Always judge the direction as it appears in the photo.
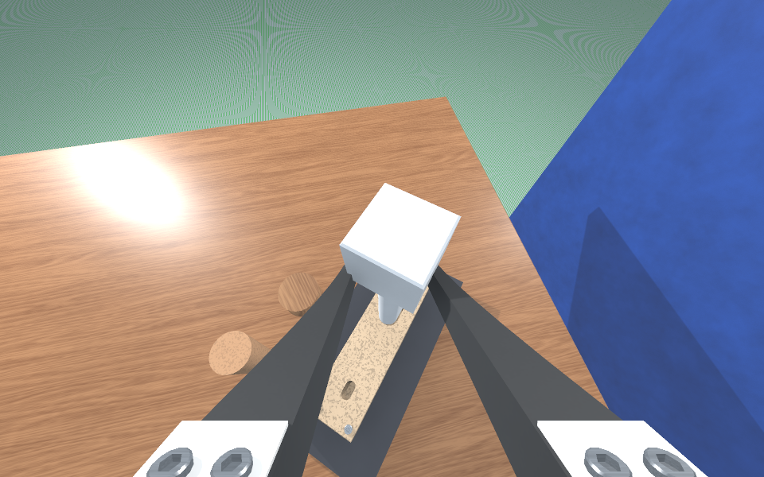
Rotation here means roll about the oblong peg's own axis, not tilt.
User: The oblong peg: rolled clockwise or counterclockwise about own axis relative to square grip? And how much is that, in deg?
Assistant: 29.7 degrees clockwise
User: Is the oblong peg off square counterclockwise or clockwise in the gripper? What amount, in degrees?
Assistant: 29.7 degrees clockwise
